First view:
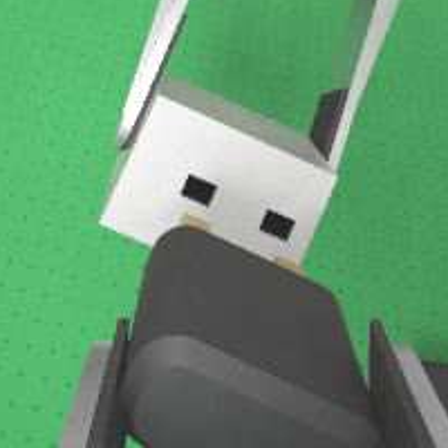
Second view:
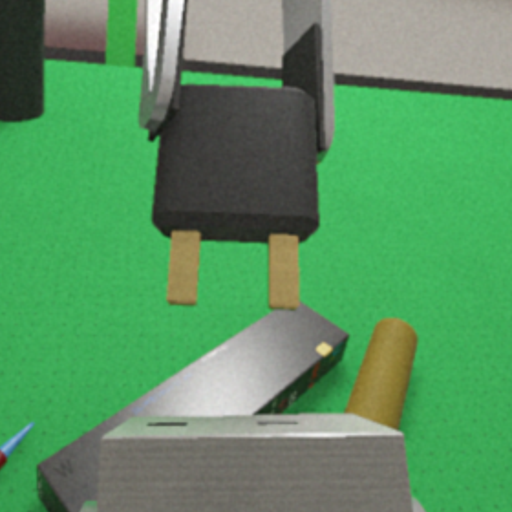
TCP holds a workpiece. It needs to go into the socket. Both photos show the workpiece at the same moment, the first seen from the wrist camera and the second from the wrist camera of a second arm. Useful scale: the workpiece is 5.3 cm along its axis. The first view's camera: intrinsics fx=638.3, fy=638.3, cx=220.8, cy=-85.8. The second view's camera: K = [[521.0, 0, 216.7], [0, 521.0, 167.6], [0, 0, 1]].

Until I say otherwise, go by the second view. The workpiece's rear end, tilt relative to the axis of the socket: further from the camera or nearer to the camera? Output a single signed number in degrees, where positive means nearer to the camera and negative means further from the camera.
-4

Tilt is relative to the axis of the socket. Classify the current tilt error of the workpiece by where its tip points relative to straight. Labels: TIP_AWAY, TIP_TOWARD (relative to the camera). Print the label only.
TIP_TOWARD

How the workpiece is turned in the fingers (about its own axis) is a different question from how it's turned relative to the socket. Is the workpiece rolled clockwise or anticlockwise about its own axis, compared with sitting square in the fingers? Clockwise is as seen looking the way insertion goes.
Clockwise

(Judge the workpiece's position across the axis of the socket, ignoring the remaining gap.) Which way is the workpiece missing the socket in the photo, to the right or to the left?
It's missing it to the right.

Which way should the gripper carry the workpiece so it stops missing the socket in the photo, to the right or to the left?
It should carry it to the left.
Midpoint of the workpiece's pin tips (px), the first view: (239, 246)
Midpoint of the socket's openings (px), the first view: (238, 208)
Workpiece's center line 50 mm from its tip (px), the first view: (253, 429)
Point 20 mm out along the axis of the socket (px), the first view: (248, 243)
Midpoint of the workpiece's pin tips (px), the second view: (232, 306)
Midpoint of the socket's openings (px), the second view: (222, 423)
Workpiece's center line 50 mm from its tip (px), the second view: (238, 107)
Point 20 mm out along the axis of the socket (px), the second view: (221, 319)
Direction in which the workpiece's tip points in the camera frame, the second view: [-0.04, 0.91, -0.42]
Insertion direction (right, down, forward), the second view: [0.01, 0.94, -0.35]
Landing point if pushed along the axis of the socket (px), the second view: (234, 423)
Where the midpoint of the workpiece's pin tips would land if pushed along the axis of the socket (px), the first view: (228, 205)

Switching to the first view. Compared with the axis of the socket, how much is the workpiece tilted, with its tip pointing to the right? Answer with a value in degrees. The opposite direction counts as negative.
+5

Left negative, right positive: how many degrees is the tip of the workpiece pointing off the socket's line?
5°
